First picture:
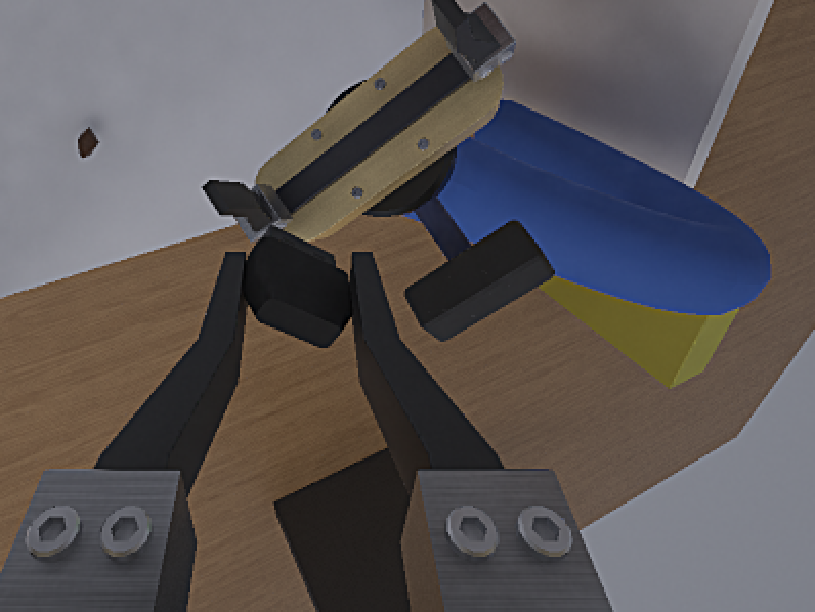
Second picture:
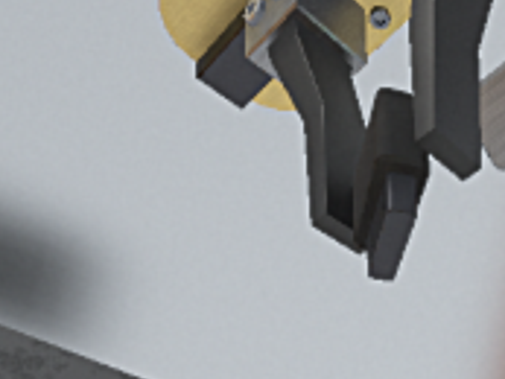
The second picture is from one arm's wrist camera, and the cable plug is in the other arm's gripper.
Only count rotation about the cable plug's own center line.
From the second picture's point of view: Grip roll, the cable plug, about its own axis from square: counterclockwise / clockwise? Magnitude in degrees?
30° counterclockwise

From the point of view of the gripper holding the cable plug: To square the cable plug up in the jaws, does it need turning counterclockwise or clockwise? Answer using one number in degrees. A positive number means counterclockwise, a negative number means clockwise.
30

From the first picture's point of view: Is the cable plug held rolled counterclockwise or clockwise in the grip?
Clockwise
